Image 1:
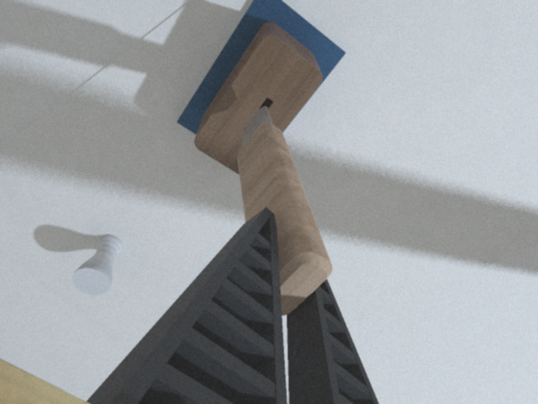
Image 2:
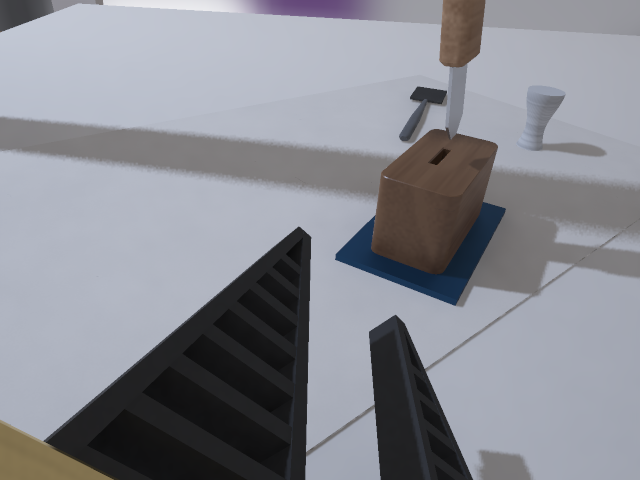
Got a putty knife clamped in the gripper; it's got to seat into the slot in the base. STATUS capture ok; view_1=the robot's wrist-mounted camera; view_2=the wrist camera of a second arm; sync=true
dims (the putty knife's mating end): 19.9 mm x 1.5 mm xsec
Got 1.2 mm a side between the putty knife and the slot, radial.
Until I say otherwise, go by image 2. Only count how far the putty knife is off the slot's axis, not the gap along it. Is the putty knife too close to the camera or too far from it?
Too close
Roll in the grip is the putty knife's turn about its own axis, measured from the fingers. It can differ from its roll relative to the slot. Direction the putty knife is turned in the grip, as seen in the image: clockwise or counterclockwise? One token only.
counterclockwise
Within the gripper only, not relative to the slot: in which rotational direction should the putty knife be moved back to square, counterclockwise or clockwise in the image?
Clockwise
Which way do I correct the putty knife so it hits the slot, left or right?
left
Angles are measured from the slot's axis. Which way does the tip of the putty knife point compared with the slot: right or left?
Right
